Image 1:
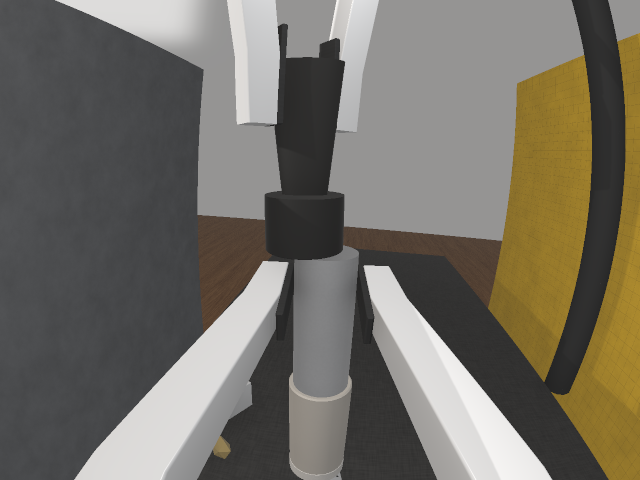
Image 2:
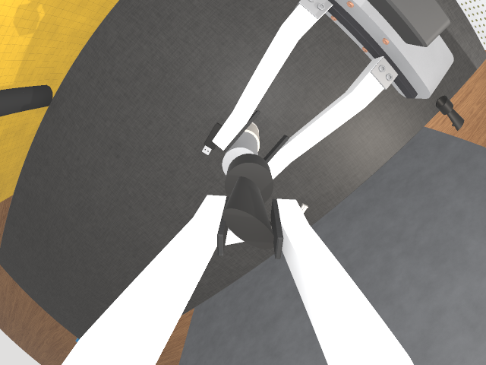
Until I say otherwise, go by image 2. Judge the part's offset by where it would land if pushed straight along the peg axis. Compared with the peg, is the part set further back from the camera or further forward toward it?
Further back
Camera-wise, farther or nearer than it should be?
Farther
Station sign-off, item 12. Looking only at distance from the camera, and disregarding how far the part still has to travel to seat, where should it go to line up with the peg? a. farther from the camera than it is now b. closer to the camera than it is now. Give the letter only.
b
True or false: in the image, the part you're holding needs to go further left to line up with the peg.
True
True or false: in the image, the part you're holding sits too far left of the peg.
False
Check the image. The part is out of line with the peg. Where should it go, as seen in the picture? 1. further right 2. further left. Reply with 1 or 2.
2
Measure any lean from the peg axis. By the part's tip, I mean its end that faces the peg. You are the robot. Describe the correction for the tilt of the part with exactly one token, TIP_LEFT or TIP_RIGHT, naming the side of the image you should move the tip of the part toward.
TIP_RIGHT
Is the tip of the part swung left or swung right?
It's swung left.
